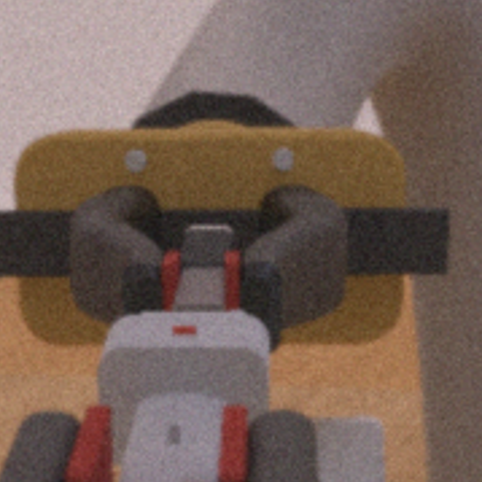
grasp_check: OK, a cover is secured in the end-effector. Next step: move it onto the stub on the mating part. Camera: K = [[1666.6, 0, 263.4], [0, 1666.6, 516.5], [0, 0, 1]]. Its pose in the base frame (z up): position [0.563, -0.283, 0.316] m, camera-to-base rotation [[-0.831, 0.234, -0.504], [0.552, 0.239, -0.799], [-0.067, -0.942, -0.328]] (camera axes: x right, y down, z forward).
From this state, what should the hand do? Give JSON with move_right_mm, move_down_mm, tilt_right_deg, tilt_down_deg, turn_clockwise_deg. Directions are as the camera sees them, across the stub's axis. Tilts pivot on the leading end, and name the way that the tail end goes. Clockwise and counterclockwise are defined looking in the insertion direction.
{"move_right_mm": 0.0, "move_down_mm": 0.0, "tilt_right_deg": 1, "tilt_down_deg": -8, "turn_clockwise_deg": 0}
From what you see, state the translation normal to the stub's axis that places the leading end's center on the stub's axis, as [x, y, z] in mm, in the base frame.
[0.0, 0.0, 0.0]
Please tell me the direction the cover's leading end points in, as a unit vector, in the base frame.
[-0.56, -0.83, 0.05]
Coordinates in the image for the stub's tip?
[198, 310]
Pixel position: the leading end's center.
[194, 339]
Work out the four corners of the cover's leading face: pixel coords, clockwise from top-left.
[140, 311], [246, 311], [247, 368], [142, 368]
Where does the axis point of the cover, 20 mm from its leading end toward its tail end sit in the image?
[186, 387]
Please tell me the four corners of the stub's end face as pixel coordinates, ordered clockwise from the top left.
[172, 304], [224, 304], [224, 315], [172, 316]
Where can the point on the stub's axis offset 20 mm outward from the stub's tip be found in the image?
[195, 329]
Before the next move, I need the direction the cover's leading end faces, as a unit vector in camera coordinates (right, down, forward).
[0.01, -0.38, 0.93]
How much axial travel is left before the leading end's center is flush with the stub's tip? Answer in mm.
Hard to tell when looking along the axis: about 17 to 43 mm. A look from the side would help.
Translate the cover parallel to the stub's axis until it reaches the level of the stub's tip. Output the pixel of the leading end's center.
[198, 310]
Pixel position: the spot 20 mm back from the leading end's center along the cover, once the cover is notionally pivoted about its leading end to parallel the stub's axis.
[190, 364]
